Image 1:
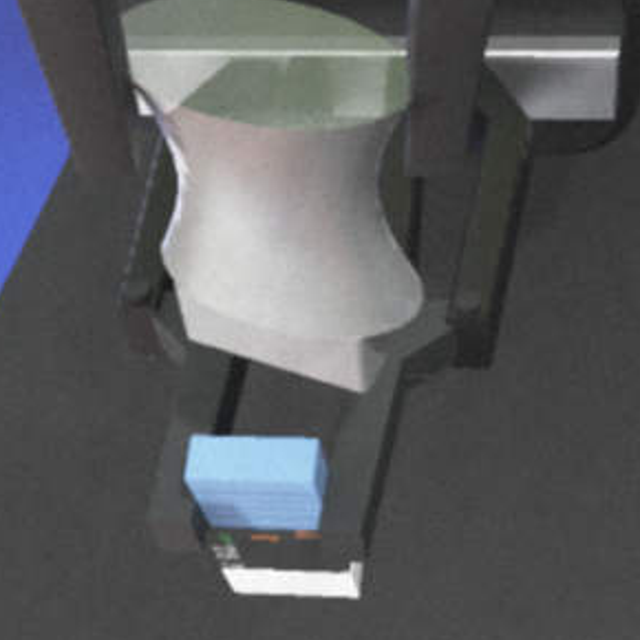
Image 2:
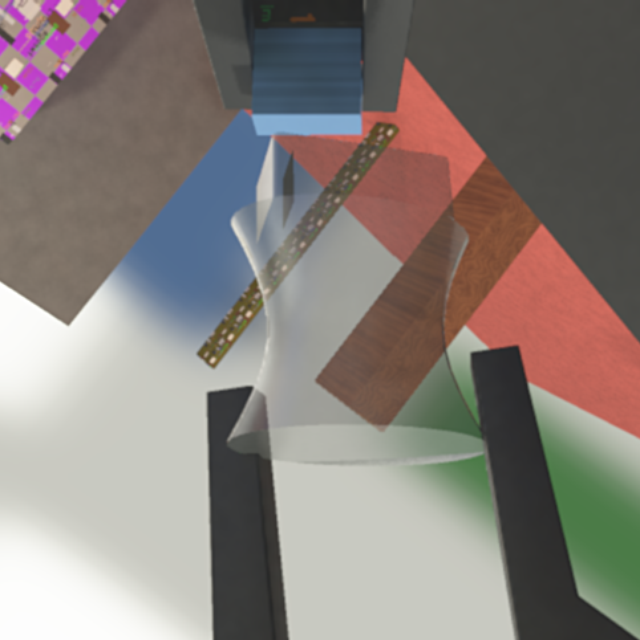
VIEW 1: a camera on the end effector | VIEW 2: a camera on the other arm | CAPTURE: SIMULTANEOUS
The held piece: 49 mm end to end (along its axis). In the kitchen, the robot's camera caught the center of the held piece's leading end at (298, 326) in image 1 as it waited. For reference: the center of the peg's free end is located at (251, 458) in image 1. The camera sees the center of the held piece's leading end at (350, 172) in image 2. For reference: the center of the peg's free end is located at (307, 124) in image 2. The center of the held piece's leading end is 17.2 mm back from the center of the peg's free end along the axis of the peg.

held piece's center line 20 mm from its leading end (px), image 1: (284, 231)
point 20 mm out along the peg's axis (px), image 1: (223, 396)
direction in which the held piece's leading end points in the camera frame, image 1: [0.05, 0.55, 0.83]
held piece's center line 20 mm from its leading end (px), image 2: (355, 275)
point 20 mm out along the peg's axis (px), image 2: (305, 220)
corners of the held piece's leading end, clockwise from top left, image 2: (273, 129), (450, 155), (415, 209), (255, 188)
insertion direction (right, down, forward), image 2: [0.01, -0.97, 0.23]
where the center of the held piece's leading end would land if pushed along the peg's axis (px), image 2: (351, 84)
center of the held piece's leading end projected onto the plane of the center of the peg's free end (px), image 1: (316, 383)

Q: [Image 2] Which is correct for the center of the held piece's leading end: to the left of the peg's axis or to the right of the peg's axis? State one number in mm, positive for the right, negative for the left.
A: 8

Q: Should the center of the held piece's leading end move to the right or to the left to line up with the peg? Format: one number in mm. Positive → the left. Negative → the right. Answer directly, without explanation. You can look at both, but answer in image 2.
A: 8

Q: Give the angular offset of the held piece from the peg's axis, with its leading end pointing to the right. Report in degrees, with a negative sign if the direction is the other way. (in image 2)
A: -2

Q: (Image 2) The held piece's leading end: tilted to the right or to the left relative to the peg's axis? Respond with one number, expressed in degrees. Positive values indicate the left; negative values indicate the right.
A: 2

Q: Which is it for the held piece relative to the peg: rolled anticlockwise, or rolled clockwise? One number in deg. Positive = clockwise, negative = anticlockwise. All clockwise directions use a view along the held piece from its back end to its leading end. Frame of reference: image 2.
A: 18

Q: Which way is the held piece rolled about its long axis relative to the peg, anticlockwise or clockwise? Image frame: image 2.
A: clockwise

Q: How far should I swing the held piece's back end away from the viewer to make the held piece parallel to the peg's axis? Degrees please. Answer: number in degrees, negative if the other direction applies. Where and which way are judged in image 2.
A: 9

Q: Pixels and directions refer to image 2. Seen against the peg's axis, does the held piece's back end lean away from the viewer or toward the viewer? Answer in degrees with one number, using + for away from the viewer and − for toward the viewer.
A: -9

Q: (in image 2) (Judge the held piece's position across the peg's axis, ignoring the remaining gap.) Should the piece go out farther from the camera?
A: Yes

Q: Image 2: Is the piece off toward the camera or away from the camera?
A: toward the camera

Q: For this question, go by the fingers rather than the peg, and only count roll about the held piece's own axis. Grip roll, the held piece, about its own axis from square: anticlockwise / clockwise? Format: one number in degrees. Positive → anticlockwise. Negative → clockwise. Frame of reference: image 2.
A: -25

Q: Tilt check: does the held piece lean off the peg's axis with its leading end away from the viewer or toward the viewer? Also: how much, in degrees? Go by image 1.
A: 6 deg toward

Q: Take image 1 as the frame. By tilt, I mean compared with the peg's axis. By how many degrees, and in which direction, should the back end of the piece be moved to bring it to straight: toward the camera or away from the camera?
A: 6°, toward the camera

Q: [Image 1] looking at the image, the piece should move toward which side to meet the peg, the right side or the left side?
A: the left side
